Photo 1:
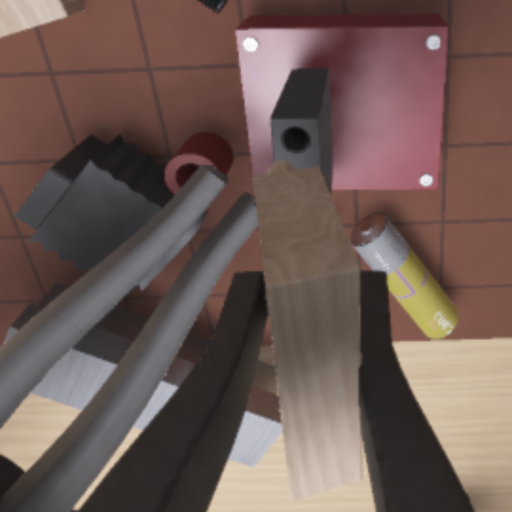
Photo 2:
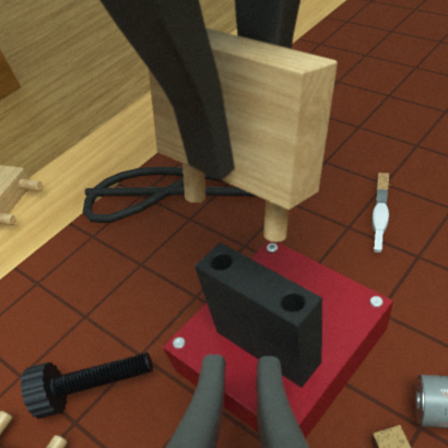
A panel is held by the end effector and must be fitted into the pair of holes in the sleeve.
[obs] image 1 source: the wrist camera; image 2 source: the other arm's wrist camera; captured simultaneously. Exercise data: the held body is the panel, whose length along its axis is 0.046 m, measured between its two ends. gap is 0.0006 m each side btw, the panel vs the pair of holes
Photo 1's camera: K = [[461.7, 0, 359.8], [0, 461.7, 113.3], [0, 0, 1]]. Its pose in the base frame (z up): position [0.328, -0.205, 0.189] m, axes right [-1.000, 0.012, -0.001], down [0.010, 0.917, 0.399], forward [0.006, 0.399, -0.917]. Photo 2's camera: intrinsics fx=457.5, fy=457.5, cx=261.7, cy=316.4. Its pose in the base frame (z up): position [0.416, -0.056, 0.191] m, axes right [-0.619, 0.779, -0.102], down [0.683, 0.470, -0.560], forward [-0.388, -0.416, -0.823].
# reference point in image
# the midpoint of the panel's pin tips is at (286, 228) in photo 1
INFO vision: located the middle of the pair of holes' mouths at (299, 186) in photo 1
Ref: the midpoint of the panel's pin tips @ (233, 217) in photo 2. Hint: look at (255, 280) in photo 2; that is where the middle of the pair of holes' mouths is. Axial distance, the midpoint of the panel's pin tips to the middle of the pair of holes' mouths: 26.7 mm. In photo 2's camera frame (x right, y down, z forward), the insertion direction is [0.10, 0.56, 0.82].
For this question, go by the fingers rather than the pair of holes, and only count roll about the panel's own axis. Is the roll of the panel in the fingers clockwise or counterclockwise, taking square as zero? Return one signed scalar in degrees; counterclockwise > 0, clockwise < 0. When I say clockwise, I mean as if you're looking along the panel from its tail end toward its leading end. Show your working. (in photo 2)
Across its leading end, its midline runs from (188, 195) to (283, 241)
Square in the fingers, that would run from (188, 195) to (283, 241)
So it's rolled about 0°
So: 0
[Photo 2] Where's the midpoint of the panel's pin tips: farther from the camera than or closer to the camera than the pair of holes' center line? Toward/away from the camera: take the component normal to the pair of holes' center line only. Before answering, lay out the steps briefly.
Photo 2: leading end at (233, 217), pair of holes at (255, 280)
Photo 1: leading end at (286, 228), pair of holes at (299, 186)
Let g be the gap along the axis, d the offset away from photo 2's camera, and s the offset to the right in photo 2
s ≈ -3.1 mm
In photo 2 it looks 19.9 mm out along the axis: 0.63 g + 0.77 d + 0.01 s = 19.9
In photo 1 it looks 10.5 mm out along the axis: 0.55 g - 0.74 d + 0.39 s = 10.5
Solving: g = 26.7 mm, d = 4.0 mm
So: Farther
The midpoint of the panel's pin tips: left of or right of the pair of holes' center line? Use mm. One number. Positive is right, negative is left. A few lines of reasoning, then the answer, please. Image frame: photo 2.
Leading end at (233, 217), pair of holes at (255, 280)
Gap along the axis ≈ 26.7 mm
Pushed straight in, it lands at (245, 273)
Its miss has a component of 9.0 px left
Scale that way ≈ 2.89 px/mm
Offset = 9.0 / 2.89 = 3.1 mm
So: -3.1
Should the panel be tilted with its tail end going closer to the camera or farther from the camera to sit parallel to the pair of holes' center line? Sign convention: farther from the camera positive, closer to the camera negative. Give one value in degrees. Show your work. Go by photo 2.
If it were straight, the panel would be seen about 47° from end-on
It's seen about 59° from end-on
Its tail end leans 59 - 47 = 12° farther from the camera, so its leading end points closer to the camera
So: -12
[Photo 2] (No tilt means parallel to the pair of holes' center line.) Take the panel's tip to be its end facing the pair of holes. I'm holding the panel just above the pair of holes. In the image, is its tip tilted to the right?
No
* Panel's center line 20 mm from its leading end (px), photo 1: (297, 284)
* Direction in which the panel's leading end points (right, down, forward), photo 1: [-0.27, -0.36, 0.89]
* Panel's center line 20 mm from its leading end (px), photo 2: (233, 152)
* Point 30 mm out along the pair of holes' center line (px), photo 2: (243, 215)
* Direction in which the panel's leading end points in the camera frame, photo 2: [-0.05, 0.73, 0.68]
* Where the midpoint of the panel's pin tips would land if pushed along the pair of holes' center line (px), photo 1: (299, 172)
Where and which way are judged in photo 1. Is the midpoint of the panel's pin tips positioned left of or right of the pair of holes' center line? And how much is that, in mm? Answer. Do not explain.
1.0 mm left
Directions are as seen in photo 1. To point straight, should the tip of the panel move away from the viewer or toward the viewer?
toward
